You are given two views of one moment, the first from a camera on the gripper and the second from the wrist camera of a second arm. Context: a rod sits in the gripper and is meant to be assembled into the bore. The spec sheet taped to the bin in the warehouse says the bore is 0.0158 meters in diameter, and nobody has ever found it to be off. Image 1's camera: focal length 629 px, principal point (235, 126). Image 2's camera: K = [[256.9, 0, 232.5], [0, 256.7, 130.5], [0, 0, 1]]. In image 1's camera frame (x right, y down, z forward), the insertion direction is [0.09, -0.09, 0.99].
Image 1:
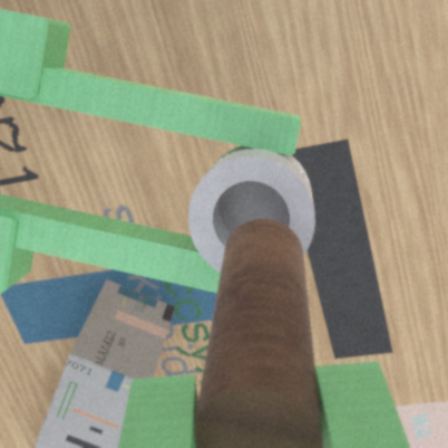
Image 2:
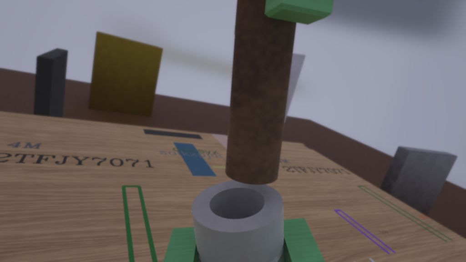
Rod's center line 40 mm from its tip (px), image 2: (265, 27)
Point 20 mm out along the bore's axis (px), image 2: (231, 135)
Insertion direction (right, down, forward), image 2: [0.07, 0.95, 0.29]

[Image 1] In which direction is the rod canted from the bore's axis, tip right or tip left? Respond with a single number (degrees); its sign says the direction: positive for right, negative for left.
-3.6

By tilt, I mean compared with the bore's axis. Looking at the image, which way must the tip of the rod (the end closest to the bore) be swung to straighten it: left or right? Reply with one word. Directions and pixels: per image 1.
right
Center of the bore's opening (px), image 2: (237, 201)
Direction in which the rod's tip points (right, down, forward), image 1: [0.06, -0.24, 0.97]
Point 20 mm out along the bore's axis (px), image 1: (243, 246)
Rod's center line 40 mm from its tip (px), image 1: (259, 390)

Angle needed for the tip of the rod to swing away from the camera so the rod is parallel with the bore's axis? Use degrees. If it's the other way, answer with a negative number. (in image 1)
8.4

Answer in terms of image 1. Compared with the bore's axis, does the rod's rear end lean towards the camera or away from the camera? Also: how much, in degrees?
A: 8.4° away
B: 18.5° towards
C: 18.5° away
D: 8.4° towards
A
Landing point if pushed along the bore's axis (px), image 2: (252, 193)
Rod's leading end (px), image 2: (251, 173)

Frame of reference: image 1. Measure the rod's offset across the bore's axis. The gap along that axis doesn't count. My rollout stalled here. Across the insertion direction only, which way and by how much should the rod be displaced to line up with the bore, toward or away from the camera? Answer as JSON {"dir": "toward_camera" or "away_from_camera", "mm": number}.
{"dir": "toward_camera", "mm": 5}

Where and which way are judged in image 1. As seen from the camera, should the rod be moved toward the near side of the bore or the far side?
near
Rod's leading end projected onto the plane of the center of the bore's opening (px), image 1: (265, 246)
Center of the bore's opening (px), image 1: (251, 219)
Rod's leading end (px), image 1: (263, 255)
